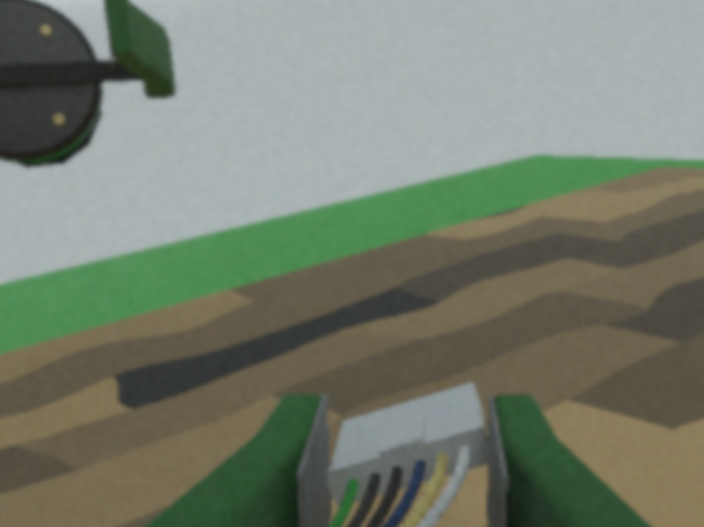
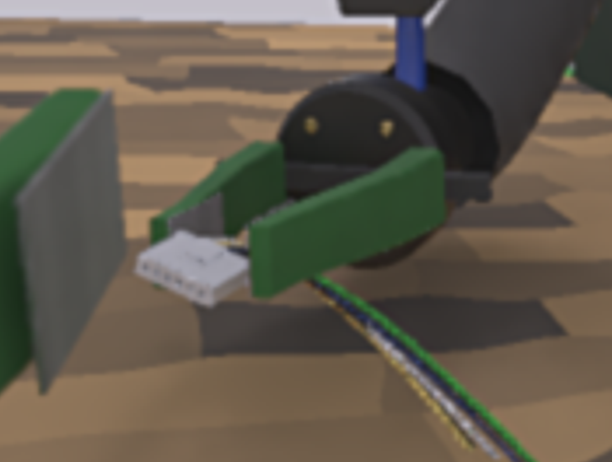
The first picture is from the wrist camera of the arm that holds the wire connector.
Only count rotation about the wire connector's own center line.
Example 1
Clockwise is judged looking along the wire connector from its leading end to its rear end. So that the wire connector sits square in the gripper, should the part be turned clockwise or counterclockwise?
counterclockwise
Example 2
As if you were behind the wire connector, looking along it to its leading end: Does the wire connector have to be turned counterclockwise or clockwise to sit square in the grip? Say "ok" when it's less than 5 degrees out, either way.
clockwise
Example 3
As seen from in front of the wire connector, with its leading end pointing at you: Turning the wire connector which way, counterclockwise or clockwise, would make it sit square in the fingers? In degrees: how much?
counterclockwise, 18 degrees
